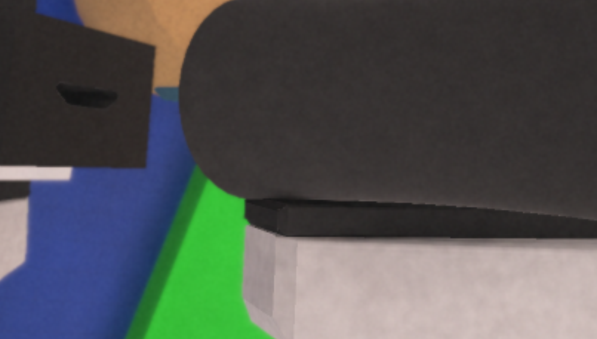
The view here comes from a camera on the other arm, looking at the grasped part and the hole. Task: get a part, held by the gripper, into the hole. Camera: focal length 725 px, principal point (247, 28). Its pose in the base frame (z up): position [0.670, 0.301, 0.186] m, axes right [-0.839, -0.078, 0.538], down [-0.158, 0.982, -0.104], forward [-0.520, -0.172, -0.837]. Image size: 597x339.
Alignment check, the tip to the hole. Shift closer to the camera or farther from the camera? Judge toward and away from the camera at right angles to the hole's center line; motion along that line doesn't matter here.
farther
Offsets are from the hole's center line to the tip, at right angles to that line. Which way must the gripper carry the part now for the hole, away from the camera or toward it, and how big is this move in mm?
Away from the camera, 1 mm.
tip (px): (182, 97)
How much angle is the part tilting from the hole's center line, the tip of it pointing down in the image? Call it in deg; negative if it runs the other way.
0.9
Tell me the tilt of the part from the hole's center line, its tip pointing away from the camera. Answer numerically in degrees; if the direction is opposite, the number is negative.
14.7
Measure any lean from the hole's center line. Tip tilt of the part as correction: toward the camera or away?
As correction, the tip should be tilted 14.7° toward the camera.
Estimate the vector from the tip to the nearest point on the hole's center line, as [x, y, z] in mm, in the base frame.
[-1.2, 0.0, -0.7]
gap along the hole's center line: 9 mm
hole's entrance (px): (89, 97)
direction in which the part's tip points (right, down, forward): [-0.74, 0.07, 0.67]
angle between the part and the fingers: 61.6°
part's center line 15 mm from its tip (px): (378, 96)
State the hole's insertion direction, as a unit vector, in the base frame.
[0.49, 0.02, -0.87]
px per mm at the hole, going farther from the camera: 9.0
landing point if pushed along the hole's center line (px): (76, 95)
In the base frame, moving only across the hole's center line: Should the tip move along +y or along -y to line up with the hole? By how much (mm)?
0 mm
